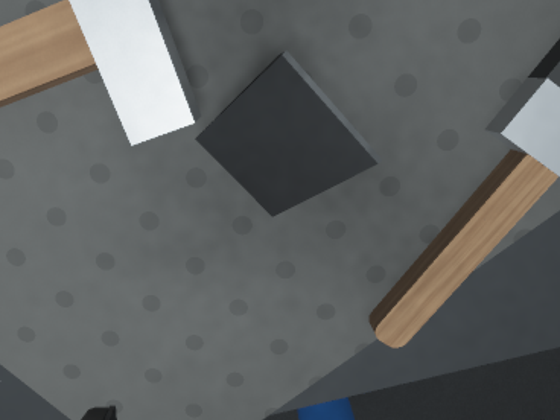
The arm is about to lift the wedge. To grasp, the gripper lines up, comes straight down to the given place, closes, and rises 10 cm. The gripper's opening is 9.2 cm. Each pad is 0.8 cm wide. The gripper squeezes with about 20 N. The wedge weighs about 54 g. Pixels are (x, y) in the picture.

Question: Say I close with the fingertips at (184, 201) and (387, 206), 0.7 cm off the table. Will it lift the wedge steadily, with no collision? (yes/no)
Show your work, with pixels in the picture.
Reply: Way in: clear.
The fingers overlap it by 0.9 cm from their tips.
They meet a corner or a slope.
That's too steep for friction to hold.
Answer: no
